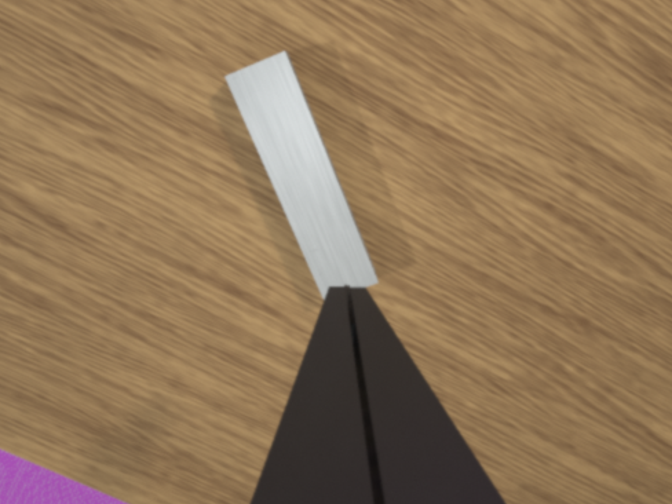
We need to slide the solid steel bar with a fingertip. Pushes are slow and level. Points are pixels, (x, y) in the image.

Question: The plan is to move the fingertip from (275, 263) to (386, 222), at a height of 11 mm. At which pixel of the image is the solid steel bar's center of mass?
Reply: (306, 181)

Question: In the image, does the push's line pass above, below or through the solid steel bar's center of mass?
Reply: Below it

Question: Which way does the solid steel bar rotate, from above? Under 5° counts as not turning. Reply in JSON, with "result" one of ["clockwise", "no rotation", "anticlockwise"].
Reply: {"result": "anticlockwise"}
